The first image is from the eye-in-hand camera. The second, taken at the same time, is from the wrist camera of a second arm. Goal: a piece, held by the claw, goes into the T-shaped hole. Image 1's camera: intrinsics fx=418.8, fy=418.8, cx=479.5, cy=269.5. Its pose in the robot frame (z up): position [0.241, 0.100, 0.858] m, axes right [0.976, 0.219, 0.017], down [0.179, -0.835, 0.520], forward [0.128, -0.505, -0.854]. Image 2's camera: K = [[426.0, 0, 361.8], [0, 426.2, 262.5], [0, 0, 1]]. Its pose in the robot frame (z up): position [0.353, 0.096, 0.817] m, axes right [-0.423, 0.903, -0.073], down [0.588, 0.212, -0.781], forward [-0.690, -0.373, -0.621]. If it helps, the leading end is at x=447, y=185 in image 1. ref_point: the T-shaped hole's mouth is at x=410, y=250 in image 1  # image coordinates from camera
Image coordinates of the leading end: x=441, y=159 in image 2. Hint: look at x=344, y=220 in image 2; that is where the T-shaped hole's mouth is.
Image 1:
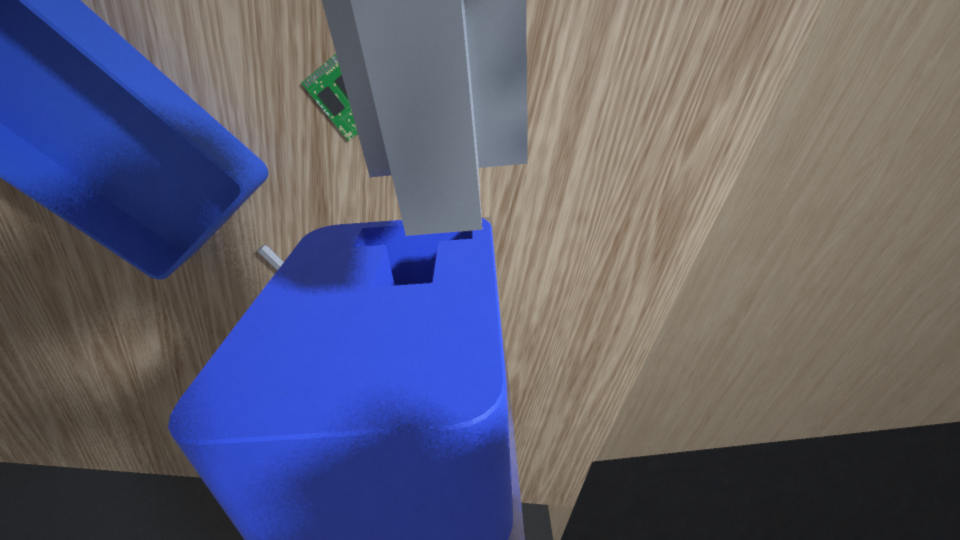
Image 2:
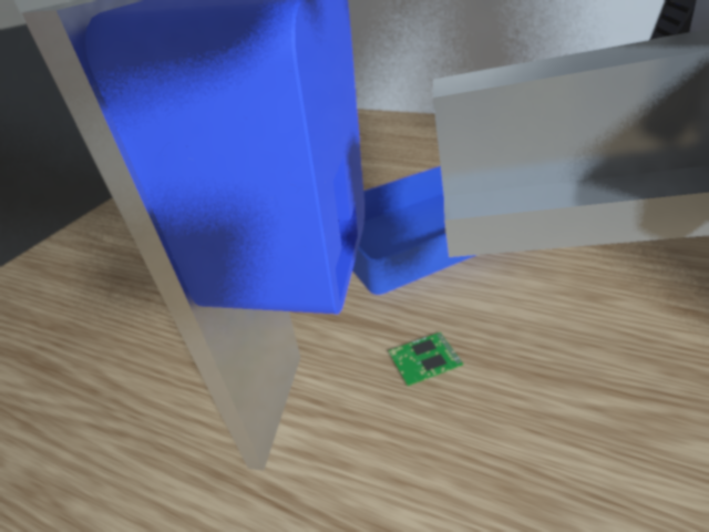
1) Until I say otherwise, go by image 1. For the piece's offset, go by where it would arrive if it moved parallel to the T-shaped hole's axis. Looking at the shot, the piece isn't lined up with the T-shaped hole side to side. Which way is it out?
Right
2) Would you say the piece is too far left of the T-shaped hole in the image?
No
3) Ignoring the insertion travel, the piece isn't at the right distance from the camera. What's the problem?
It's too close to the camera.
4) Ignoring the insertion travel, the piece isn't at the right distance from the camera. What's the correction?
Move it farther from the camera.
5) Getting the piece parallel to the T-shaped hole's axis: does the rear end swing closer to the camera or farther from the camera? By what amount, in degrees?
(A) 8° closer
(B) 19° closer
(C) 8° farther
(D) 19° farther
C
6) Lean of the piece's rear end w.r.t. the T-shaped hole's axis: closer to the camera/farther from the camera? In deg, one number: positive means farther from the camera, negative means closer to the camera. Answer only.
-8
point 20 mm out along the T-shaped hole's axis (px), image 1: x=400, y=196
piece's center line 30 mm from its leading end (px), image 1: x=426, y=43
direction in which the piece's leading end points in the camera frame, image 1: [0.08, 0.77, 0.63]
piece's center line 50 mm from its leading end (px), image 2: x=638, y=132
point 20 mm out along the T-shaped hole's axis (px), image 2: x=397, y=221
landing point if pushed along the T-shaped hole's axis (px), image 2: x=322, y=159
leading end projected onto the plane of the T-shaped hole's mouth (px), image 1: x=461, y=304
